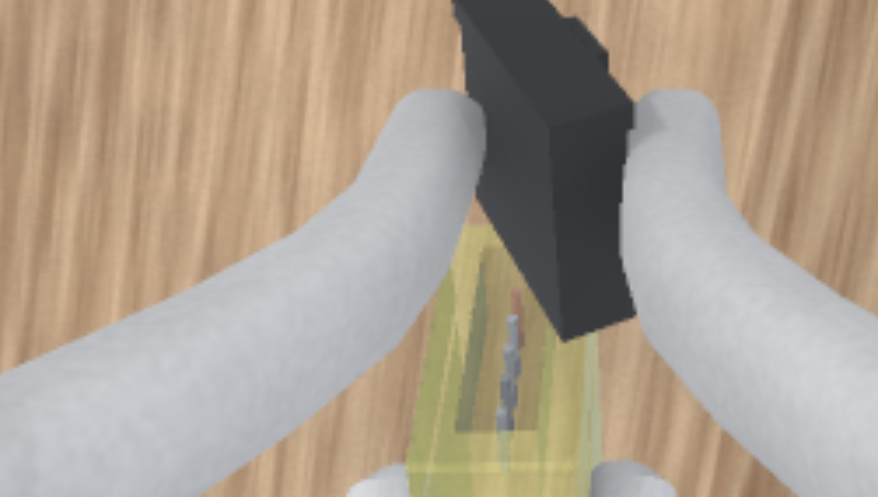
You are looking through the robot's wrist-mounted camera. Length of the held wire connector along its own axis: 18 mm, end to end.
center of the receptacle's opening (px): x=507, y=332
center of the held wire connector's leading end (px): x=551, y=257
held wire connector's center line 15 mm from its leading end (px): x=539, y=82
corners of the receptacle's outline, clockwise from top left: x=482, y=247, x=554, y=246, x=536, y=430, x=453, y=431
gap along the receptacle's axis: 7 mm
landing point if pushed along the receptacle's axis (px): x=555, y=327
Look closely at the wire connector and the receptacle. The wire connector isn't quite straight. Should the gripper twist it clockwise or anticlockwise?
clockwise
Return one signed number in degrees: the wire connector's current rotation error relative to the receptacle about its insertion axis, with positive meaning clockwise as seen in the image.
-26
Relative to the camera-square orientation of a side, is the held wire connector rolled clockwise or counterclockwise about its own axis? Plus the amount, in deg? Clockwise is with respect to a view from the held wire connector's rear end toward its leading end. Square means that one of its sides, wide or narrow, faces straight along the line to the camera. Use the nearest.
counterclockwise, 19°
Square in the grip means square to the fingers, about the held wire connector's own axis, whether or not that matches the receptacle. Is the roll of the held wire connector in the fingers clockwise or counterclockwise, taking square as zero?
counterclockwise
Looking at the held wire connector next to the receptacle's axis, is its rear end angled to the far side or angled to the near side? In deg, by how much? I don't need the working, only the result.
far side, 4°
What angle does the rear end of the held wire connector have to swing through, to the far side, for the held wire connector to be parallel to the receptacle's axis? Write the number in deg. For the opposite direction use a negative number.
-4
